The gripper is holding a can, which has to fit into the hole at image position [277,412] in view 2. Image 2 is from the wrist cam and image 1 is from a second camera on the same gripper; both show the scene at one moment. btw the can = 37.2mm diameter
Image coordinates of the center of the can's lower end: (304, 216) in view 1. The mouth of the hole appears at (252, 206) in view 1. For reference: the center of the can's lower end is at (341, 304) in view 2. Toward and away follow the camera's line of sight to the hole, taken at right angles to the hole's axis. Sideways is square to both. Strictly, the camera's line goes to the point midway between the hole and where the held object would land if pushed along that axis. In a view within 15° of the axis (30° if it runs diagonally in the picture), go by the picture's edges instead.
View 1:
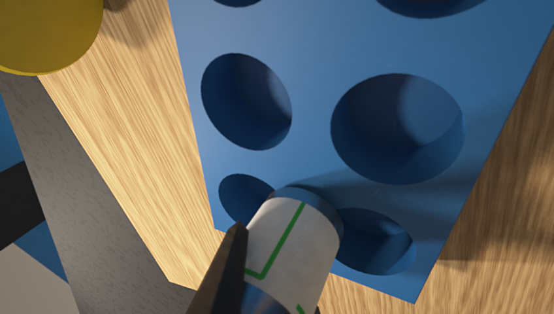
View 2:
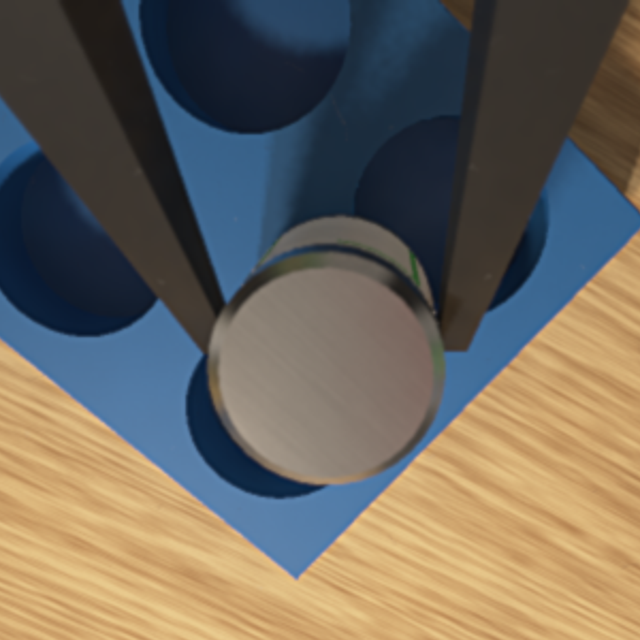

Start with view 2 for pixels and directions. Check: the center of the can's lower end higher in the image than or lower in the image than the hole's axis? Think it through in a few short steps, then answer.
Leading end at (341, 304), hole at (277, 412)
Gap along the axis ≈ 0.7 mm
Pushed straight in, it lands at (341, 303)
Its miss has a component of 109.3 px up in the image
Scale that way ≈ 4.59 px/mm
Offset = 109.3 / 4.59 = 23.8 mm
=> Higher

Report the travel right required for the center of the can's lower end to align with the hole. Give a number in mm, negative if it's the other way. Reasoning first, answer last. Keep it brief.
Leading end at (341, 304), hole at (277, 412)
Gap along the axis ≈ 0.7 mm
Pushed straight in, it lands at (341, 303)
Its miss has a component of 66.6 px right
Scale that way ≈ 4.63 px/mm
Offset = 66.6 / 4.63 = 14.4 mm
=> -14.4

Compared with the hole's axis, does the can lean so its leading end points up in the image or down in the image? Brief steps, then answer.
Leading end at (341, 304)
50 mm back along its center line: (328, 363)
If it were straight, that would be at (329, 353)
The difference has a component of 10.4 px down in the image
At about 6.11 px/mm, that's 10.4 / 6.11 = 1.7 mm
Its back end leans asin(1.7 / 50) = 2° that way, so its leading end points up in the image
=> Up

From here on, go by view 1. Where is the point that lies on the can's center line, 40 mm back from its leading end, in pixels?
(262, 294)

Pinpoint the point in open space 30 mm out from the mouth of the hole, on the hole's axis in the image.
(219, 253)

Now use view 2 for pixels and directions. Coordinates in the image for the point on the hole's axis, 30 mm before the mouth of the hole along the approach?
(261, 454)

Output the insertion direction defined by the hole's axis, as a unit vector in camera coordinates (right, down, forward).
[0.02, -0.36, 0.93]

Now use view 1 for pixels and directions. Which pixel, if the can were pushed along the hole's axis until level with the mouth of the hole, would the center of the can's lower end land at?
(304, 215)
